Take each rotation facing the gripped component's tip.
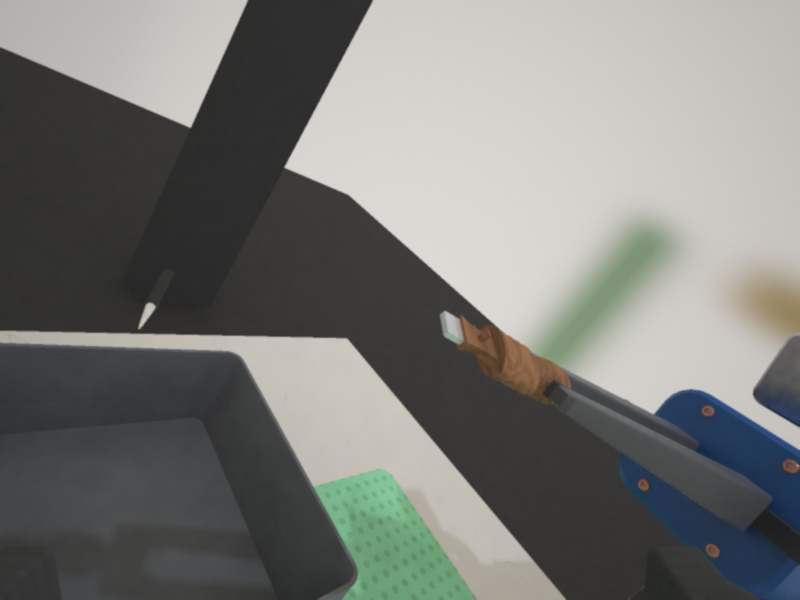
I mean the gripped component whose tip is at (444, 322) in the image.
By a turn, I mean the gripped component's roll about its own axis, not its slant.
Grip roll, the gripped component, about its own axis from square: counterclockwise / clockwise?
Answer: Clockwise

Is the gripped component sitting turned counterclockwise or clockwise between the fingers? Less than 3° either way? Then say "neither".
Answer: Clockwise
